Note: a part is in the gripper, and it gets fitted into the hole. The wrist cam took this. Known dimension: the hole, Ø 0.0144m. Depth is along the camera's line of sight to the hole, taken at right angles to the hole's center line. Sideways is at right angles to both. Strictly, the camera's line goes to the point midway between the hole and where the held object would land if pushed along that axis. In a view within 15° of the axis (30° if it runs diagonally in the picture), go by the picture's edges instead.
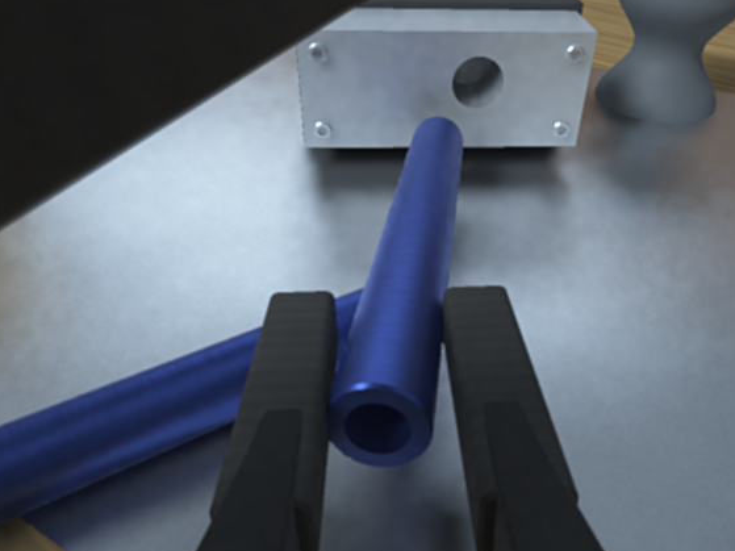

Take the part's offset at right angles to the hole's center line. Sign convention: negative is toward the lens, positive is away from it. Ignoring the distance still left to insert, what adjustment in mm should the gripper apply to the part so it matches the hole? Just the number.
-7
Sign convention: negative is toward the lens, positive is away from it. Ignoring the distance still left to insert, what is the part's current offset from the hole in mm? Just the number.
7
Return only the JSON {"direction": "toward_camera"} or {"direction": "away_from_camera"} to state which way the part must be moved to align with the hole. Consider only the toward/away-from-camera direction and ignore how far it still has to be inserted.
{"direction": "toward_camera"}
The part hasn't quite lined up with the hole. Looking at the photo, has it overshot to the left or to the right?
It has overshot to the left.
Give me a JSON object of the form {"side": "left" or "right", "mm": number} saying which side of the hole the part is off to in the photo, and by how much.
{"side": "left", "mm": 15}
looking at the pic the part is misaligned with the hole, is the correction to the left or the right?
to the right
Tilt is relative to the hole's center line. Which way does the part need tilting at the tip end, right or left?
Left
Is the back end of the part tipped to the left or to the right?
left
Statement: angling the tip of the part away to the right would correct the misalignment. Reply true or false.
false
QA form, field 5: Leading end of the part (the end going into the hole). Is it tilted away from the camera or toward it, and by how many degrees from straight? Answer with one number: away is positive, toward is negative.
10°
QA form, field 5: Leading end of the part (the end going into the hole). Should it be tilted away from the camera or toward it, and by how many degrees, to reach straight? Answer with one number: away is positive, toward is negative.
-10°
